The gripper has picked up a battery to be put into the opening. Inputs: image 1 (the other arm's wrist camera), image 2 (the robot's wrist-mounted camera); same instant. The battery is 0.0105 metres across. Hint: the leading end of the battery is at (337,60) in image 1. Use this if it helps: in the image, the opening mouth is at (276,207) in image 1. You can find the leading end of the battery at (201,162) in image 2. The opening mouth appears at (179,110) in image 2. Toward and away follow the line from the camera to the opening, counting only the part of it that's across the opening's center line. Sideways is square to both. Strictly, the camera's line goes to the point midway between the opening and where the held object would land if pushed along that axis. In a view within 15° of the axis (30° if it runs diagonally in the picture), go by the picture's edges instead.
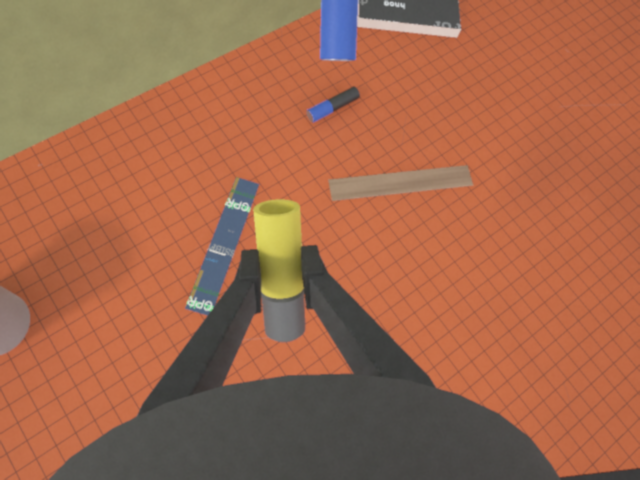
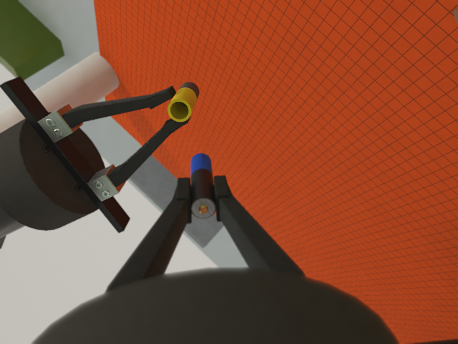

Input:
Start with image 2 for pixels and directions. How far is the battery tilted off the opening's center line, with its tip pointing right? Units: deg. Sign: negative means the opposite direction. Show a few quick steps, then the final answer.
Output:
Tip at (201,162)
30 mm back along its center line: (202,191)
If it were straight, that would be at (194,191)
The difference has a component of 8.0 px right
At about 2.26 px/mm, that's 8.0 / 2.26 = 3.5 mm
Its back end leans asin(3.5 / 30) = 7° that way, so its tip points left
Answer: -7
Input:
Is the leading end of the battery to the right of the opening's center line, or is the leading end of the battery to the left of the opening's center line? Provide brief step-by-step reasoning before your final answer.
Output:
Tip at (201,162), opening at (179,110)
Gap along the axis ≈ 41.8 mm
Pushed straight in, it lands at (207,133)
Its miss has a component of 34.7 px right
Scale that way ≈ 1.64 px/mm
Offset = 34.7 / 1.64 = 21.2 mm
Answer: right
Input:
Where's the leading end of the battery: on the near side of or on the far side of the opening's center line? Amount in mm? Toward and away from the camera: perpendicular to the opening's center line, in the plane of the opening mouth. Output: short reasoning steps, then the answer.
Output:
Image 2: tip at (201,162), opening at (179,110)
Image 1: tip at (337,60), opening at (276,207)
Let g be the gap along the axis, d the offset away from image 2's camera, and s the offset to the right in image 2
s ≈ 21.1 mm
In image 2 it looks 17.8 mm out along the axis: 0.33 g + 0.93 d - 0.14 s = 17.8
In image 1 it looks 41.9 mm out along the axis: 0.93 g - 0.28 d + 0.24 s = 41.9
Solving: g = 41.9 mm, d = 7.5 mm
Answer: far side, 7.5 mm
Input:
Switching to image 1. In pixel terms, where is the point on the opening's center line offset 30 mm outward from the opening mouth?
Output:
(270,109)
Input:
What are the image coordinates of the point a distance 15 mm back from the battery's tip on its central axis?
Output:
(339,4)
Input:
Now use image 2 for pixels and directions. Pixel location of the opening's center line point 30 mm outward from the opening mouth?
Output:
(170,127)
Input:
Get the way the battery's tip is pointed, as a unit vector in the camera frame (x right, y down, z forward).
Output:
[-0.09, -0.45, 0.89]
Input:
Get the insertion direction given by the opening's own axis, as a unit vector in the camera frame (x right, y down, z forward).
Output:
[0.03, -0.45, 0.89]
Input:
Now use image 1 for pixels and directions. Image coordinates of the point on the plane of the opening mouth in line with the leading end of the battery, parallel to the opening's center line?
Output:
(339,194)
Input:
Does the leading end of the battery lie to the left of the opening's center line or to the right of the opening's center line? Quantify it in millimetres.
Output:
right, 20.1 mm
